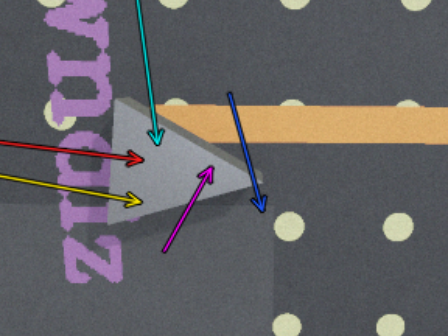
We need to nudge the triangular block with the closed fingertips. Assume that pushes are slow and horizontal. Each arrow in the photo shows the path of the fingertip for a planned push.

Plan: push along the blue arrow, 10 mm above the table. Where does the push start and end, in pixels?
From (229, 93) to (262, 210)

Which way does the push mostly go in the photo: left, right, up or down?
down

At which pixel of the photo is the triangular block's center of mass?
(167, 165)

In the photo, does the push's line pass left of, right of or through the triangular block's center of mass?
Right of it

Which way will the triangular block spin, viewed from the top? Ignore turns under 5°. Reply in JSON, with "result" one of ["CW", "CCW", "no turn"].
{"result": "CW"}
